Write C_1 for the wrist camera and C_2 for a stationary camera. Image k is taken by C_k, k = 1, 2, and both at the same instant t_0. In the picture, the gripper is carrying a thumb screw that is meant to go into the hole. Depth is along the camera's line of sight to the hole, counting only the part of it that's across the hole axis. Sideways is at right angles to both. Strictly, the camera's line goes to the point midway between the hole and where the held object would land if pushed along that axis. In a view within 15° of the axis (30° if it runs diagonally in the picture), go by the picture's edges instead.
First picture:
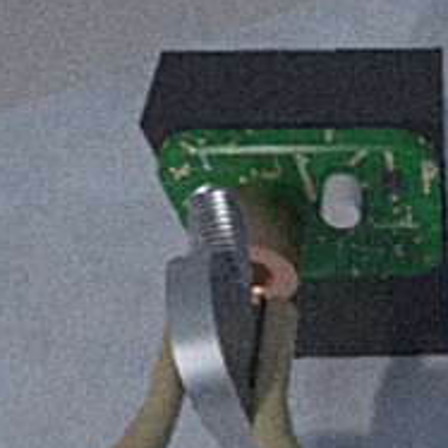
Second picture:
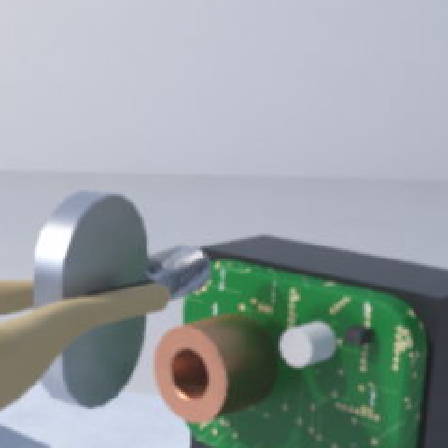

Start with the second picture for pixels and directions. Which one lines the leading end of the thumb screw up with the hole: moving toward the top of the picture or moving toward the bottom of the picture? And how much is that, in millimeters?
21 mm down
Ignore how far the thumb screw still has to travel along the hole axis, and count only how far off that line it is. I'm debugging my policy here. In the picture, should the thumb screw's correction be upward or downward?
Downward
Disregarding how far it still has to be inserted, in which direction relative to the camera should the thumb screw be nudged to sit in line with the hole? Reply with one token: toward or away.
away
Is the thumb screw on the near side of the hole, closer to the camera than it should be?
Yes
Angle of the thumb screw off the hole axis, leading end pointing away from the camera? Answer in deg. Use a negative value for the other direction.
+12
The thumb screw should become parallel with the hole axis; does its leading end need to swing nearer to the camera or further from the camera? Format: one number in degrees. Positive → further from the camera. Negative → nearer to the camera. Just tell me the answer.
-12
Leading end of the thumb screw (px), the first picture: (215, 203)
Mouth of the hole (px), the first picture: (248, 275)
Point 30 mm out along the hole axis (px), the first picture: (227, 400)
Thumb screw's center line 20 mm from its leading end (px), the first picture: (223, 289)
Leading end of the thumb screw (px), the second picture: (191, 267)
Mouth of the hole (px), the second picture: (188, 374)
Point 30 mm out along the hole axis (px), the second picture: (82, 404)
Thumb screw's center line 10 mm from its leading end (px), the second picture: (165, 276)
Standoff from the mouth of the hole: 1 mm
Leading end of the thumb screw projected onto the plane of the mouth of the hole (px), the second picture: (195, 266)
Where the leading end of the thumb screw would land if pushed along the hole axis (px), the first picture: (216, 199)
